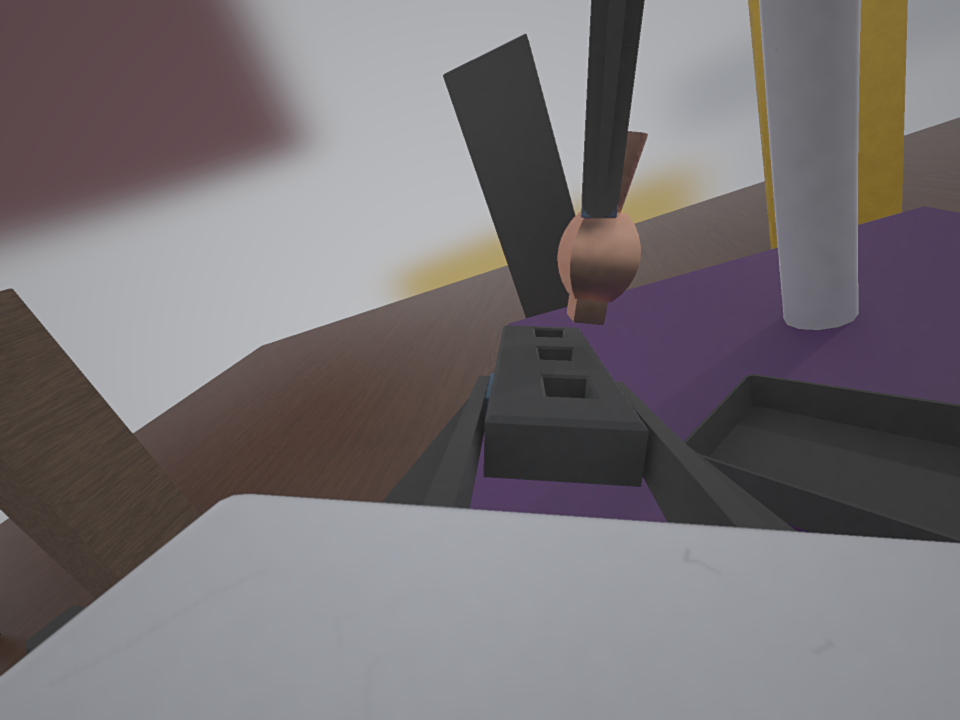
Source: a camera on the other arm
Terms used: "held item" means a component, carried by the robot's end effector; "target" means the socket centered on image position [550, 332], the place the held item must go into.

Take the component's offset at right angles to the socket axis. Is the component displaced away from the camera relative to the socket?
No
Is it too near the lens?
Yes
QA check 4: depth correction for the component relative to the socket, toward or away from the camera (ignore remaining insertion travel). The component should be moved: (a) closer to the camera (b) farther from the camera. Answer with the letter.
b
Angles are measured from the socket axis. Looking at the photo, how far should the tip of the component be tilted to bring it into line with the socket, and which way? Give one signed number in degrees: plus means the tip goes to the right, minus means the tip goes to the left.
4°
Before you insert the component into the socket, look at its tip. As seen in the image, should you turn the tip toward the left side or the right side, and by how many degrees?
The right side, 4 degrees
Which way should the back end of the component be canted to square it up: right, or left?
It should be canted left.
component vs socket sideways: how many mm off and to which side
14.5 mm, right
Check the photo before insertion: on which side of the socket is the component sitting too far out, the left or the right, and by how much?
The right, 14.5 mm
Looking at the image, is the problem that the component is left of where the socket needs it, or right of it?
It's right of it.
